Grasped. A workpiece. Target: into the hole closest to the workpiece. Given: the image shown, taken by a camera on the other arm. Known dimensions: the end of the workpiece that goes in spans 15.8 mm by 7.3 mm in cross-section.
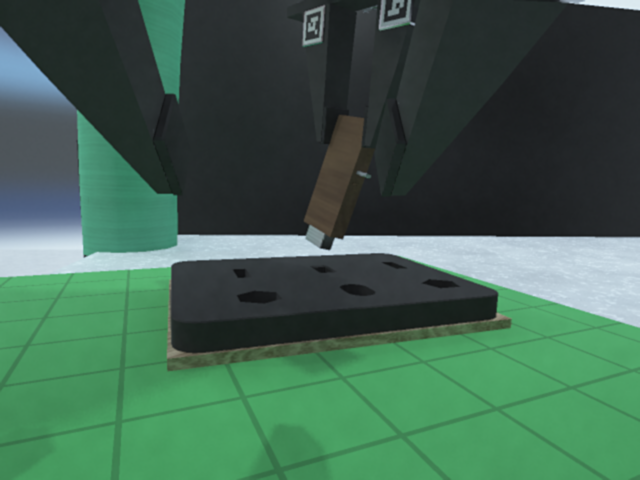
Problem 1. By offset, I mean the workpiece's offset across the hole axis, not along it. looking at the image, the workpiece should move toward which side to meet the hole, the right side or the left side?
the right side
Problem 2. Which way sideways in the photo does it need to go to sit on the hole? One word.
right
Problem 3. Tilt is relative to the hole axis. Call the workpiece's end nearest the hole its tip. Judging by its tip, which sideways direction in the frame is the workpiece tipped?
Left
